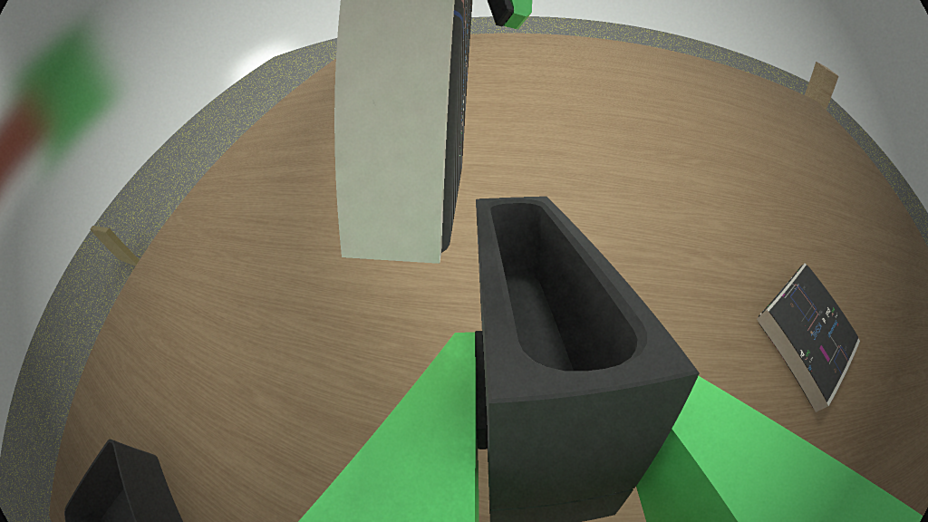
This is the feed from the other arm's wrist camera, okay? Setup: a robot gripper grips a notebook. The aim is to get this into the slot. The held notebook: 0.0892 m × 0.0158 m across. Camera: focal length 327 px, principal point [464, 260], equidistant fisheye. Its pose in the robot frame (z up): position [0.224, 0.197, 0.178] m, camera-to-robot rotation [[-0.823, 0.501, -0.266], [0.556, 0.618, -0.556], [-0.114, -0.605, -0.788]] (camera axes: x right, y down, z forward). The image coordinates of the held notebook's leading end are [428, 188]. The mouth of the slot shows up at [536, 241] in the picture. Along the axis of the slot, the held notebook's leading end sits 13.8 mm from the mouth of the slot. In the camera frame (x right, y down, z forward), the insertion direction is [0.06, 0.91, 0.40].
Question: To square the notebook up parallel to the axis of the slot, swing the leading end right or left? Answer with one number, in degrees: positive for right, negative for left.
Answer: 6.9
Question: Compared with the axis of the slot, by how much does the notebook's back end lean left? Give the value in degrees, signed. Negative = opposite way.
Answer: -6.9
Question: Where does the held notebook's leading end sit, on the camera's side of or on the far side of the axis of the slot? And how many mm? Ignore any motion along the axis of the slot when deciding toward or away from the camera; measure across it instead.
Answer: 5.6 mm to the far side
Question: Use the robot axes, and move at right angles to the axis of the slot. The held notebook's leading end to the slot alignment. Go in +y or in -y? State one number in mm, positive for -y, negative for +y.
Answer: -19.5
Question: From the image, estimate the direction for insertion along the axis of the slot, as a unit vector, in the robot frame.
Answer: [0.30, 0.37, -0.88]
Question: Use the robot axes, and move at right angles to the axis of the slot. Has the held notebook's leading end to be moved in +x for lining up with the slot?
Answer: no
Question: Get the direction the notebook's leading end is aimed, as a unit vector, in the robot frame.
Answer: [0.39, 0.29, -0.87]
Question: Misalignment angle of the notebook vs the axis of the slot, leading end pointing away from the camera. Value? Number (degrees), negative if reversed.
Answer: 0.9
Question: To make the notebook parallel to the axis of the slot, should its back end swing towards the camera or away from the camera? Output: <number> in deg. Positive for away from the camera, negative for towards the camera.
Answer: 0.9
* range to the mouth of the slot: 8.5 cm
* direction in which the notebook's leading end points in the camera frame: [-0.06, 0.91, 0.42]
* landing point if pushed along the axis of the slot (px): [433, 238]
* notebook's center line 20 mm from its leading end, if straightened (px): [422, 112]
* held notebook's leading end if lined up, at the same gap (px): [536, 188]
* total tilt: 6.9°
